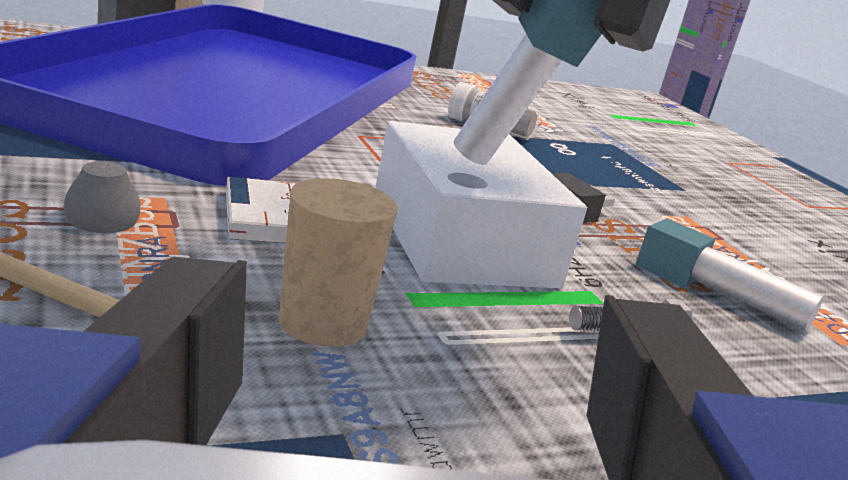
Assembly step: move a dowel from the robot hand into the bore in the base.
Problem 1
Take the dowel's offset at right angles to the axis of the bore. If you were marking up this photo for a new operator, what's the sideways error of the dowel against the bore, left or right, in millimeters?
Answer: Left, 1 mm
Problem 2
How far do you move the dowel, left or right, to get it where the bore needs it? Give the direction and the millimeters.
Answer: 1 mm right
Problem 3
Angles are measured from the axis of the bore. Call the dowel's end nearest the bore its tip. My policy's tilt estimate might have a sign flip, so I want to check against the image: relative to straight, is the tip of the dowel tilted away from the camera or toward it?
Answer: The tip is tilted away from the camera.
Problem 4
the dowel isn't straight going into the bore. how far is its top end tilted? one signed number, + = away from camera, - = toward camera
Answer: -9°
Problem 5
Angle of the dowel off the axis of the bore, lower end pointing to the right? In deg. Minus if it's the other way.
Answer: -20
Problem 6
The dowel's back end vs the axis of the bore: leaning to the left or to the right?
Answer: Right
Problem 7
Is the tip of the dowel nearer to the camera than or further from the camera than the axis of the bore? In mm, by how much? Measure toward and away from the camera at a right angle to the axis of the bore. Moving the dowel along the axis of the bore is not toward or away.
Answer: 0 mm
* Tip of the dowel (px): (471, 150)
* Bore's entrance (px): (467, 180)
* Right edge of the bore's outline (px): (487, 185)
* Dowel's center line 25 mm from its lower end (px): (512, 91)
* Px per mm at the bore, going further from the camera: 1.0
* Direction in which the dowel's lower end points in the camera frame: [-0.50, 0.70, 0.52]
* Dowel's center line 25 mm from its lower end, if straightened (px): (488, 77)
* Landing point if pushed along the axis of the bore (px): (464, 179)
